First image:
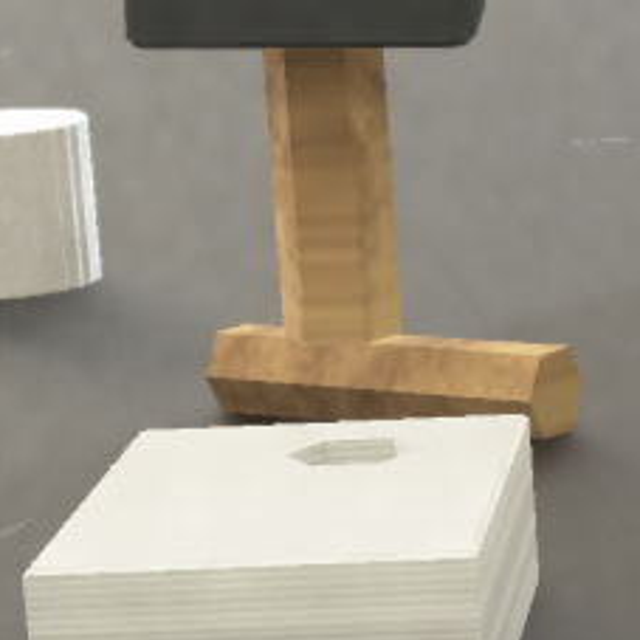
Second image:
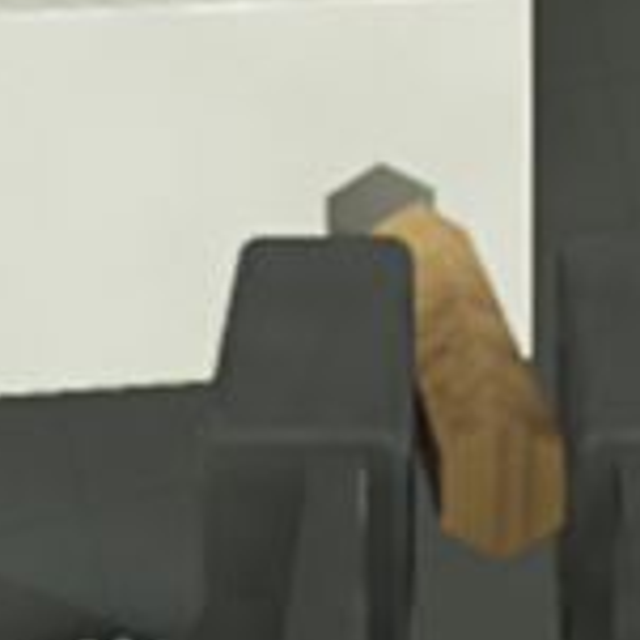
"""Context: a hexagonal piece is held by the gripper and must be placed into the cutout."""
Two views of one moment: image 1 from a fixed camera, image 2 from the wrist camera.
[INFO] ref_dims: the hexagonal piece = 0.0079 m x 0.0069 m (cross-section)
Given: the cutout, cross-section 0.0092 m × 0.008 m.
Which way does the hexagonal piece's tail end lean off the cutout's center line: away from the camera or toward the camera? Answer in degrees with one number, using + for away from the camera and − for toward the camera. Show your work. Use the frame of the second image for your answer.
If it were straight, the hexagonal piece would be seen about 23° from end-on
It's seen about 23° from end-on
Its tail end leans 23 - 23 = 0°
Final answer: 0
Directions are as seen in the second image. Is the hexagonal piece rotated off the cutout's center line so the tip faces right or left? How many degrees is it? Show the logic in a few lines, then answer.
Tip at [417, 258]
30 mm back along its center line: [493, 460]
If it were straight, that would be at [490, 459]
The difference has a component of 2.7 px right
At about 17.97 px/mm, that's 2.7 / 17.97 = 0.2 mm
Its tail end leans asin(0.2 / 30) = 0° that way
Final answer: 0 degrees
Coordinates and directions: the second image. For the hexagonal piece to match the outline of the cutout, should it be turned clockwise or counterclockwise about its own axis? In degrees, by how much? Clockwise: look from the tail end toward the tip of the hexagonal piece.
counterclockwise, 2 degrees
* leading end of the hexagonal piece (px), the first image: [343, 335]
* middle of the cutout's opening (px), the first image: [353, 451]
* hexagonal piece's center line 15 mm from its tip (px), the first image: [327, 107]
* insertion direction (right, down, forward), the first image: [0.06, 0.96, 0.27]
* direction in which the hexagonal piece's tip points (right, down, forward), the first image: [0.05, 0.96, 0.27]
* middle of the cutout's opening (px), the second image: [381, 223]
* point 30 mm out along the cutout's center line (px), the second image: [443, 407]
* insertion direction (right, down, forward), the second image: [-0.15, -0.15, 0.98]
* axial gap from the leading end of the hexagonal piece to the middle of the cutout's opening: 7.6 mm
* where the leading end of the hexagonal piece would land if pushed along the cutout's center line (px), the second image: [402, 218]
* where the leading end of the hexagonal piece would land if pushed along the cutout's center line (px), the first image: [351, 447]
